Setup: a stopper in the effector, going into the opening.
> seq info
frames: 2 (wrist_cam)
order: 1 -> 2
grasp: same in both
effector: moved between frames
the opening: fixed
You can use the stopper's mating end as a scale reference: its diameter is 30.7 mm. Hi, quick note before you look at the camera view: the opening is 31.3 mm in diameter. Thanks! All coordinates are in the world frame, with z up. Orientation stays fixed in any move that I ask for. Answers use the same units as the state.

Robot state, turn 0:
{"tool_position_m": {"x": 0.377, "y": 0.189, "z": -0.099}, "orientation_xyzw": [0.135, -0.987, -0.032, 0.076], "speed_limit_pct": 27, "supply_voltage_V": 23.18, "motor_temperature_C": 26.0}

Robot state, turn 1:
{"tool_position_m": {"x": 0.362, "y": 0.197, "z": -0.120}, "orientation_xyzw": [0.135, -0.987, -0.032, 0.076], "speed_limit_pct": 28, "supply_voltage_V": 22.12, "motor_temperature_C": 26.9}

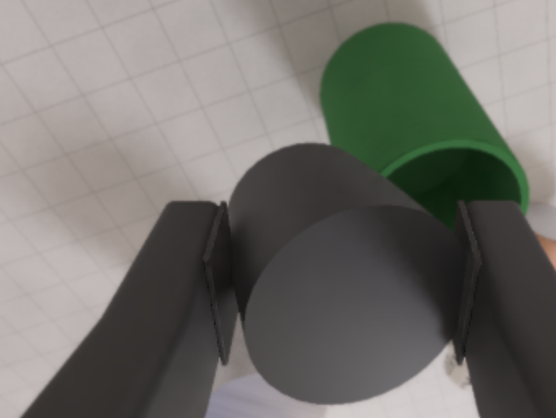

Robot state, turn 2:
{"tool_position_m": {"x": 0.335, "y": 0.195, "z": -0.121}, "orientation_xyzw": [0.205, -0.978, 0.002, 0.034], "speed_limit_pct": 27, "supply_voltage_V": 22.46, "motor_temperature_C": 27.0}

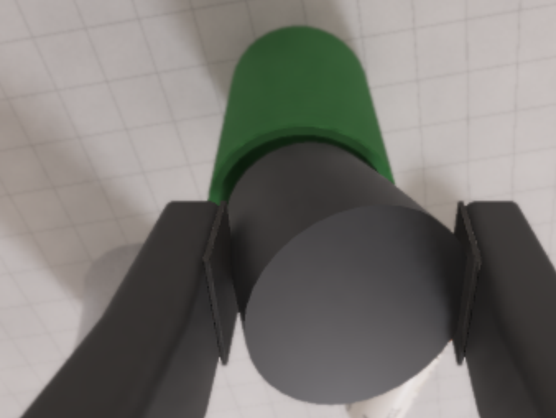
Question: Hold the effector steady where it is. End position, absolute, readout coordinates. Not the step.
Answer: {"x": 0.335, "y": 0.195, "z": -0.121}
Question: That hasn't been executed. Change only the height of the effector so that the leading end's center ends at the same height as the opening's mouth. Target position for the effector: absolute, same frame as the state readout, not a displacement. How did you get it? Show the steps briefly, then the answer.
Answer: Now at {"x": 0.335, "y": 0.195, "z": -0.121}
Move by {"x": 0.000, "y": 0.000, "z": -0.004}
x: 0.335 + 0.000 = 0.335
y: 0.195 + 0.000 = 0.195
z: -0.121 - 0.004 = -0.125
=> {"x": 0.335, "y": 0.195, "z": -0.125}
